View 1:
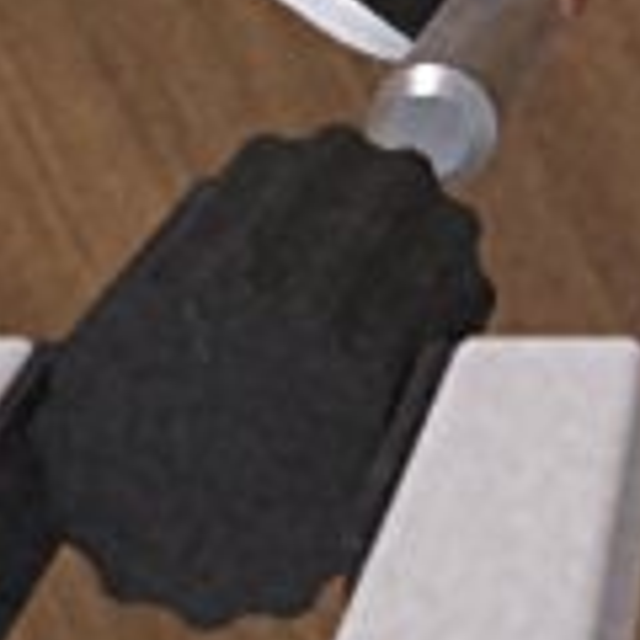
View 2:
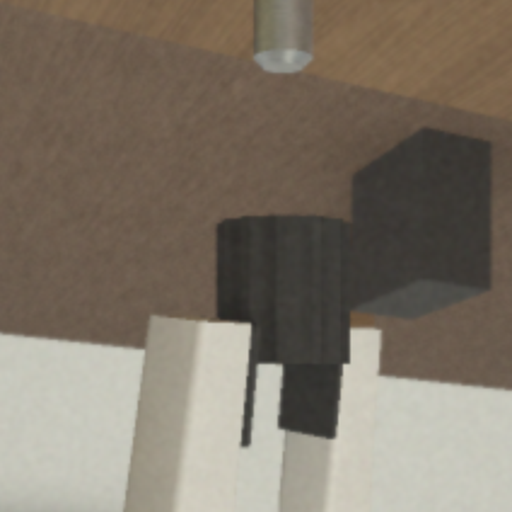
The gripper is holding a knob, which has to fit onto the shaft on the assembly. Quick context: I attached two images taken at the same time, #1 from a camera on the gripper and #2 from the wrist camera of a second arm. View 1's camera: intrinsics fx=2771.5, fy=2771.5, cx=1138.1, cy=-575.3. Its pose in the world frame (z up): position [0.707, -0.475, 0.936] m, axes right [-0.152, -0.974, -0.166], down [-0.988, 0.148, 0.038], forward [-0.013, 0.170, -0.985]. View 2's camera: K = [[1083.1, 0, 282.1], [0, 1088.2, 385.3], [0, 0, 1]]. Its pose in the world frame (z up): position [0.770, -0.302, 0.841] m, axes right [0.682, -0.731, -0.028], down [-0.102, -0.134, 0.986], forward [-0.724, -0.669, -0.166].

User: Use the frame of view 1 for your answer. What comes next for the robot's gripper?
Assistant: It's lined up and straight, so guide it straight on.
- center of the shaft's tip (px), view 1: (426, 135)
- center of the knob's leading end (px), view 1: (329, 282)
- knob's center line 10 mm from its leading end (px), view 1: (273, 366)
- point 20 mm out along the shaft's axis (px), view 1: (335, 273)
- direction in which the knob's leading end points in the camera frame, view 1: [0.00, -0.13, 0.99]
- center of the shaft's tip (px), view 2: (283, 67)
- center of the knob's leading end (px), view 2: (283, 223)
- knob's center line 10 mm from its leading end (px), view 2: (283, 297)
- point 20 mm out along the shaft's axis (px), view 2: (283, 215)
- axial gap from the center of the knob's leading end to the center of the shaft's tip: 21.1 mm
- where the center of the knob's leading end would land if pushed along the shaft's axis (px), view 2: (283, 67)
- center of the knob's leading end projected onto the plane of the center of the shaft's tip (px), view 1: (426, 135)
